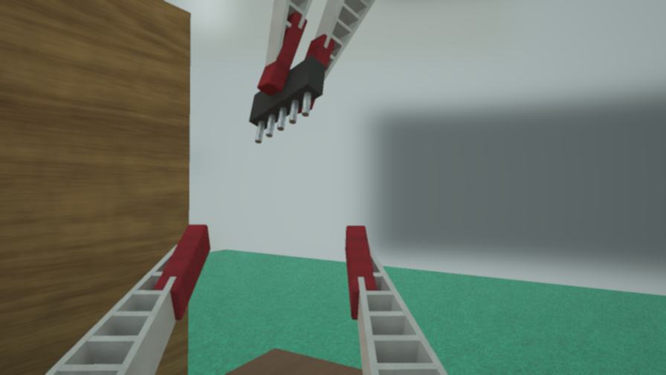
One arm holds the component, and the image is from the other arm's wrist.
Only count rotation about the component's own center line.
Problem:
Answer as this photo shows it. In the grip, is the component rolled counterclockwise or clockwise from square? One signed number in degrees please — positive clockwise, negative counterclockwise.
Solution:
5
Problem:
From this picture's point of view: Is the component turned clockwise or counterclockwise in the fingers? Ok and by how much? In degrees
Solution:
5 degrees clockwise
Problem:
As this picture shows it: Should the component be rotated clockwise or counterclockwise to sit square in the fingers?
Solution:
counterclockwise
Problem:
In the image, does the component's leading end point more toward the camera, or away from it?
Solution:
toward
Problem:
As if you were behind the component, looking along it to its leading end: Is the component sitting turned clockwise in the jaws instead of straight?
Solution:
no
